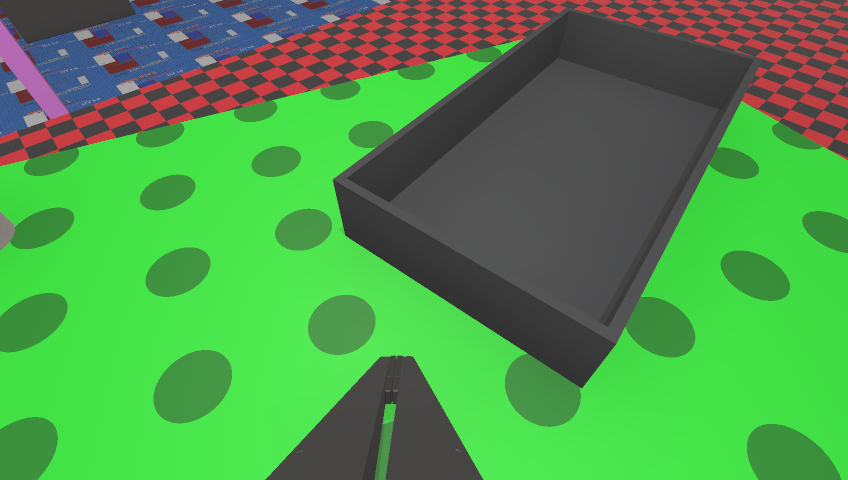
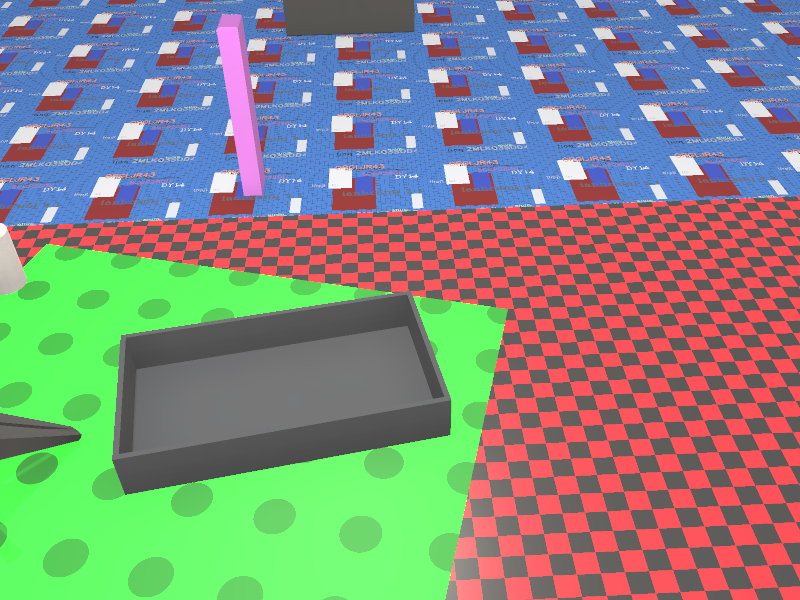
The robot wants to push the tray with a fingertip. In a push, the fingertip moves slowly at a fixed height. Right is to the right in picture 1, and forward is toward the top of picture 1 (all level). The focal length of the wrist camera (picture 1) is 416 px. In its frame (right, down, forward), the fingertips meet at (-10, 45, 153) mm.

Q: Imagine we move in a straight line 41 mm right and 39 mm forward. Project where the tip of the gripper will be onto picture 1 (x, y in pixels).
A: (497, 273)

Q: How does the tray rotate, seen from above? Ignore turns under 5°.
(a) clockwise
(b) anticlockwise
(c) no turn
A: c

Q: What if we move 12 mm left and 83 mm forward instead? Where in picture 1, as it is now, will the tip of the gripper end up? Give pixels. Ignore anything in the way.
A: (380, 201)

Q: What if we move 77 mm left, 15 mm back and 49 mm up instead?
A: (82, 335)

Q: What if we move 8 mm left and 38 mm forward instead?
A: (382, 275)

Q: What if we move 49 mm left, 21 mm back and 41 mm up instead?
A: (198, 370)

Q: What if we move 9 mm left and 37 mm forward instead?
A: (378, 278)
